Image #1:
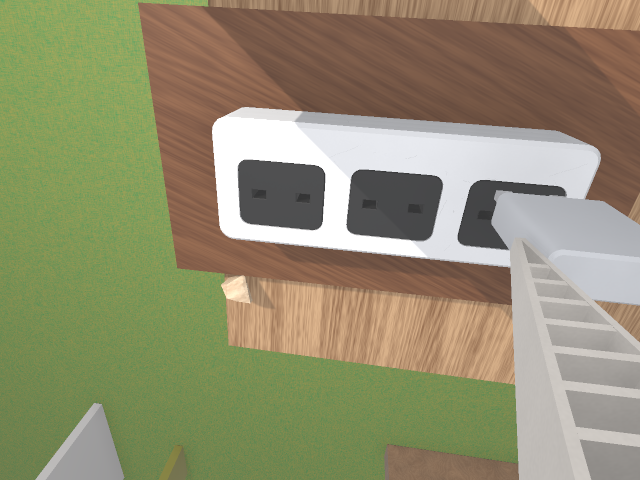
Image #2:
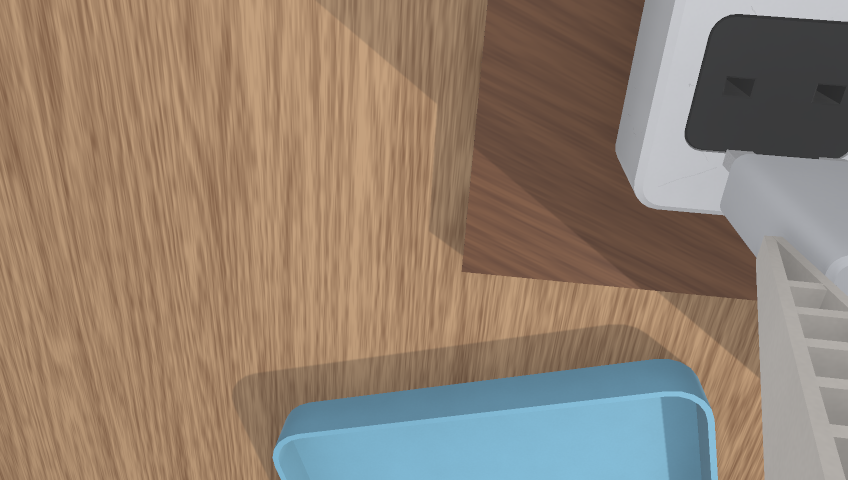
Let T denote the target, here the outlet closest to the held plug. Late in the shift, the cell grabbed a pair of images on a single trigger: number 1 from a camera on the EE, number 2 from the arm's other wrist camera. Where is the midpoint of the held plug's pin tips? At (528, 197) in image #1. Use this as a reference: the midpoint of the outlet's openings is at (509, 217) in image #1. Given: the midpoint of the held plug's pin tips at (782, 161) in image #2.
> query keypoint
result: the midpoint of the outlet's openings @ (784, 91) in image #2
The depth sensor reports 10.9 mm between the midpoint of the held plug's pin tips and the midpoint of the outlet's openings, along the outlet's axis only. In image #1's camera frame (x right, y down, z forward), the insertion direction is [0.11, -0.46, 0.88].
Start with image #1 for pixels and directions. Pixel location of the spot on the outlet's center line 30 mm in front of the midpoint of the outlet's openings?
(535, 248)
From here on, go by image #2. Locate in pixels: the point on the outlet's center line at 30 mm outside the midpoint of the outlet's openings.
(841, 128)
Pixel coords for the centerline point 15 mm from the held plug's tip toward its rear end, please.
(809, 185)
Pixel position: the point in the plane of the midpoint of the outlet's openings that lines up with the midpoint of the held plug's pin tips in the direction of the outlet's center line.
(766, 146)
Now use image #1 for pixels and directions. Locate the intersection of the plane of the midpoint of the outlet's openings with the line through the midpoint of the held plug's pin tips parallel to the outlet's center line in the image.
(519, 188)
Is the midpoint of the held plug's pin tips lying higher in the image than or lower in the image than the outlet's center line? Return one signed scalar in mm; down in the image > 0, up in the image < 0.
-14.5
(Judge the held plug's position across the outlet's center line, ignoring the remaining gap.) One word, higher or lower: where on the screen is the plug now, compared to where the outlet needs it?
higher
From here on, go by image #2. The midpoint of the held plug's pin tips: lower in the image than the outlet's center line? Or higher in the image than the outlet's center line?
Lower
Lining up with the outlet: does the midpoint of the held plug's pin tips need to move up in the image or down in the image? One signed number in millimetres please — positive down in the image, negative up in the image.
-14.5
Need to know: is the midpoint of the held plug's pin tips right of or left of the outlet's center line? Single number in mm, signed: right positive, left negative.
-0.9
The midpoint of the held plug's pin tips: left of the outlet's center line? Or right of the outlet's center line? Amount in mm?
0.9 mm left
